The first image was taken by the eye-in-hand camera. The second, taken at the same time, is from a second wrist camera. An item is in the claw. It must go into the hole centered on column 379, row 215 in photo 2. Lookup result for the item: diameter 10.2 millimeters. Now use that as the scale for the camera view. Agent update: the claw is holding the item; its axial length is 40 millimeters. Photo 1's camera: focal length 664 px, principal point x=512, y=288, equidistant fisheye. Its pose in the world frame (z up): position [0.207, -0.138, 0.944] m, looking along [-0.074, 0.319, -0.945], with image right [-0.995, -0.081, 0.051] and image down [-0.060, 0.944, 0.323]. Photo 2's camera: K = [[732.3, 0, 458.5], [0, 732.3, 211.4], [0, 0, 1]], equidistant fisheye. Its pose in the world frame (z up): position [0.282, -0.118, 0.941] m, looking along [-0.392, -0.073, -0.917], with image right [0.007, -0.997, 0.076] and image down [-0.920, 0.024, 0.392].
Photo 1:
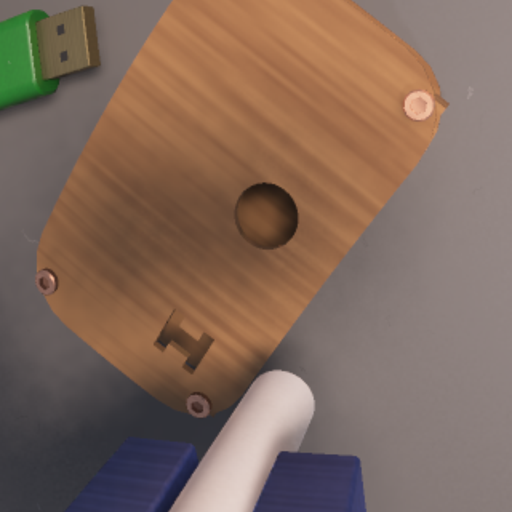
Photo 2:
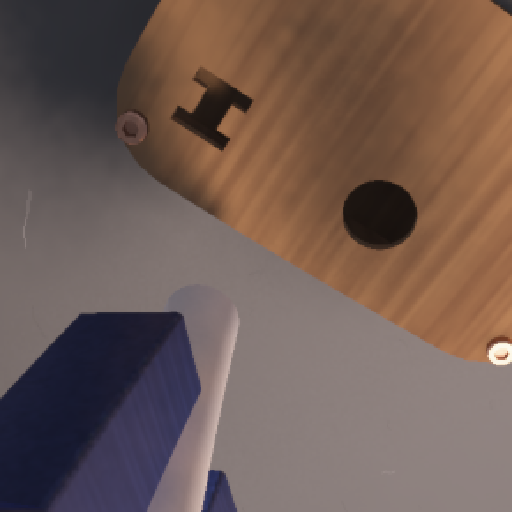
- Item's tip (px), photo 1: x=281, y=402
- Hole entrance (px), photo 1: x=265, y=216
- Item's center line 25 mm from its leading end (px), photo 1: x=232, y=493
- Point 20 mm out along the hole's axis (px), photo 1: x=222, y=250
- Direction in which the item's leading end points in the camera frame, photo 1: [-0.08, -0.27, 0.96]
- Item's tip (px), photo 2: x=201, y=317
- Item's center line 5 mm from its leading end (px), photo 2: x=195, y=339
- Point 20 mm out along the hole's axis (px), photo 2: x=375, y=280
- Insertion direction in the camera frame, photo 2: [-0.08, -0.39, 0.92]
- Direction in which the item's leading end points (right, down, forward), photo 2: [-0.13, -0.41, 0.90]
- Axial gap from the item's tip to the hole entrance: 17 mm
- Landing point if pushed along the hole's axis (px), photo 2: x=227, y=258
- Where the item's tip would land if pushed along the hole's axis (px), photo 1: x=307, y=353
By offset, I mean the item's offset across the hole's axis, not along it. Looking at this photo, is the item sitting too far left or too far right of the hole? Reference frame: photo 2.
It's sitting too far left.
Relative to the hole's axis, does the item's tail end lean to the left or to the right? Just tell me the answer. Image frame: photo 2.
Right
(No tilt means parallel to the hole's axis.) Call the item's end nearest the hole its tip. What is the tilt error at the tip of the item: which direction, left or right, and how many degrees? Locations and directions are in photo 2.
Left, 4°
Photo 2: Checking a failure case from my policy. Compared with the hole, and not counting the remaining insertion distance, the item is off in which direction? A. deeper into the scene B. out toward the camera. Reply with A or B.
A
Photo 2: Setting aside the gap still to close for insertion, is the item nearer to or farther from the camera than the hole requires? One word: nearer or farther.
farther
